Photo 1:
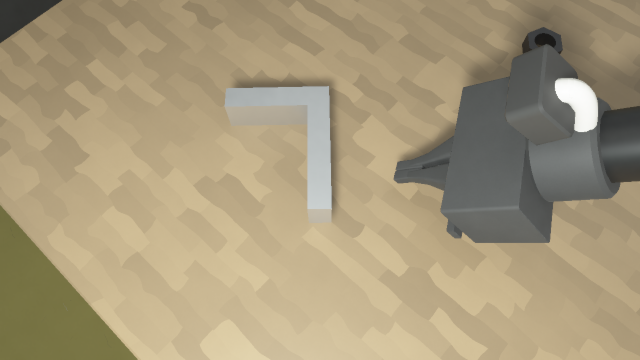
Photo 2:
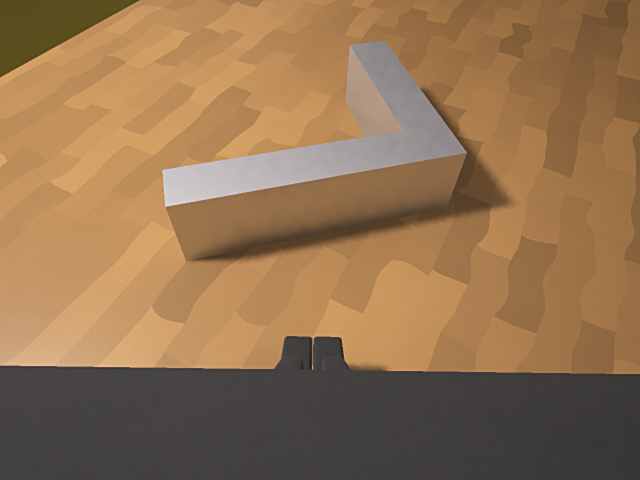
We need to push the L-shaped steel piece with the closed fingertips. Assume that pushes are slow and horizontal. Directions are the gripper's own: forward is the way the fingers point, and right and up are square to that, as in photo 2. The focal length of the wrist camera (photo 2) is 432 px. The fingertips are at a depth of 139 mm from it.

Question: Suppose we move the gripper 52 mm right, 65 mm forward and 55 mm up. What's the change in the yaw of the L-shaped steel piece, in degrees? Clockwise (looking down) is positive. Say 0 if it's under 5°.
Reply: -9
